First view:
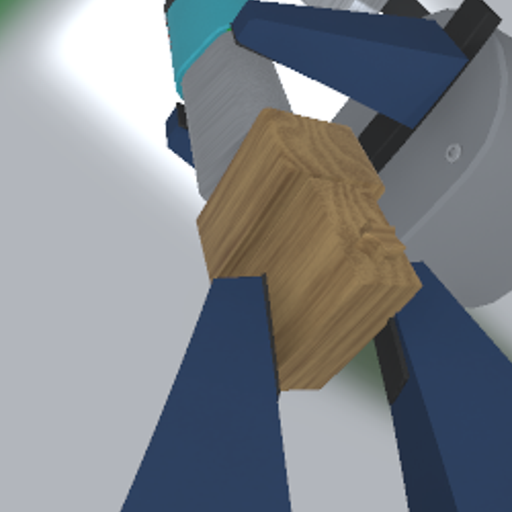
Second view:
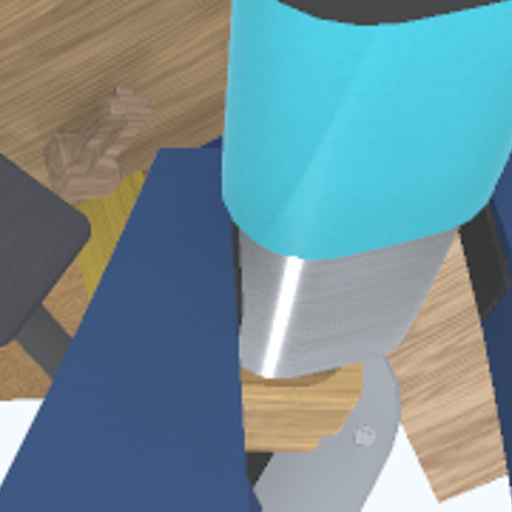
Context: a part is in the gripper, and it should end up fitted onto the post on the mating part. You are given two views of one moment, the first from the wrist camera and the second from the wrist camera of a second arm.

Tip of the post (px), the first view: (251, 168)
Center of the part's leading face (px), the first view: (272, 177)
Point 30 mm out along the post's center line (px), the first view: (282, 286)
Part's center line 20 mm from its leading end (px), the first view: (303, 258)
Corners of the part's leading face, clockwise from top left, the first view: (263, 104), (353, 126), (278, 235), (193, 222)
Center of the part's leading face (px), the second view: (258, 338)
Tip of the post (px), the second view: (318, 320)
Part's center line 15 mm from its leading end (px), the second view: (247, 376)
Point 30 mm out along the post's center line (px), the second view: (294, 393)
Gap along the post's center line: 10.2 mm
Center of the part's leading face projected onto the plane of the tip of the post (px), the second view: (264, 310)
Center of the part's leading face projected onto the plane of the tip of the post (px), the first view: (261, 141)

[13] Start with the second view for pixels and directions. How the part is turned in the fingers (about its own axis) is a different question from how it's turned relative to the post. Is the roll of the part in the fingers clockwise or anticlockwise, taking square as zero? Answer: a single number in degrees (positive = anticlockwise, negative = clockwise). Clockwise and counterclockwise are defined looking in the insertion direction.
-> -24

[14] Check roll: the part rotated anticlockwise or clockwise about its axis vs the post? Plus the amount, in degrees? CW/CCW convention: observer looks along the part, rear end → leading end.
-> 16 degrees anticlockwise

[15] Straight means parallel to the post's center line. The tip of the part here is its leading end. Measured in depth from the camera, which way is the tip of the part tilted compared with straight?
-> Away from the camera

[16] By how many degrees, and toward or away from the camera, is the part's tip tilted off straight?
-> 2 degrees, away from the camera.

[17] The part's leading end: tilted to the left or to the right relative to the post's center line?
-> Right

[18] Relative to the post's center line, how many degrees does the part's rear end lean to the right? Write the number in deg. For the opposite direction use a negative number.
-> -2

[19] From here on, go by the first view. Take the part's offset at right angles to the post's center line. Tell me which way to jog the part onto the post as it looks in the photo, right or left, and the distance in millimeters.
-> Left, 3.4 millimeters
